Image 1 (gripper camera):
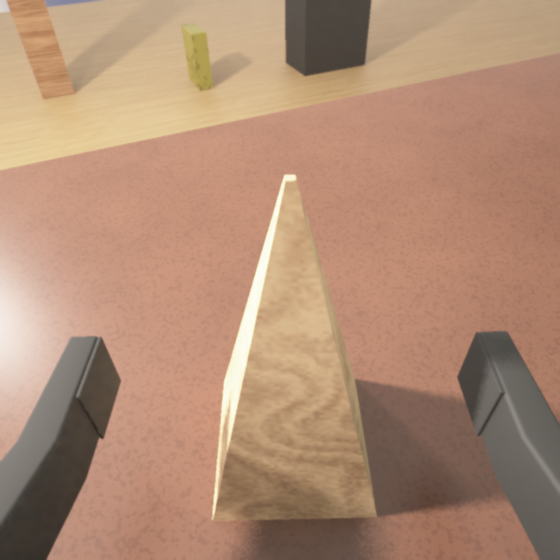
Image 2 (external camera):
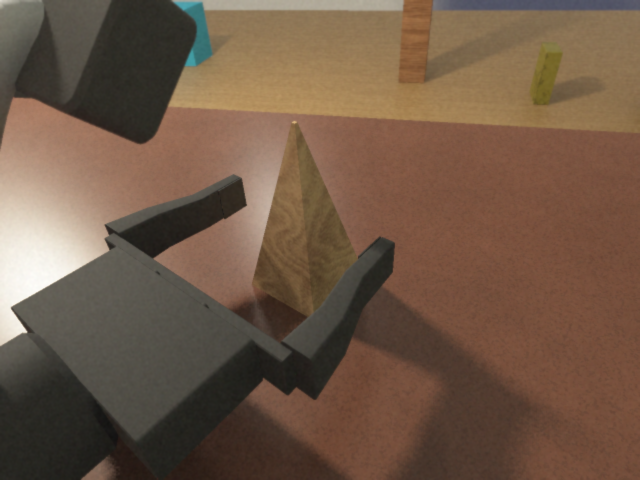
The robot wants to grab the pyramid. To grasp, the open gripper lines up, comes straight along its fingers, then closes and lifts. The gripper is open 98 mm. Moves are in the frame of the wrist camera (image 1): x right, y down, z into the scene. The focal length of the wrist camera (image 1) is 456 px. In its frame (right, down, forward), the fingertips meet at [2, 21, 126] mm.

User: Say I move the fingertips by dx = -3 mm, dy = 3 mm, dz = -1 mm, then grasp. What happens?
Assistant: It's held firmly, and lifts cleanly.

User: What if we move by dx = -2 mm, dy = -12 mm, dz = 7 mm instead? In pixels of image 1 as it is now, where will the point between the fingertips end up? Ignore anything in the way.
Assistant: [281, 310]

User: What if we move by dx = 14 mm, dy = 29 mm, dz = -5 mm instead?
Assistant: [342, 468]

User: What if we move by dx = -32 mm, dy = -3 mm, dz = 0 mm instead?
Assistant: [173, 346]
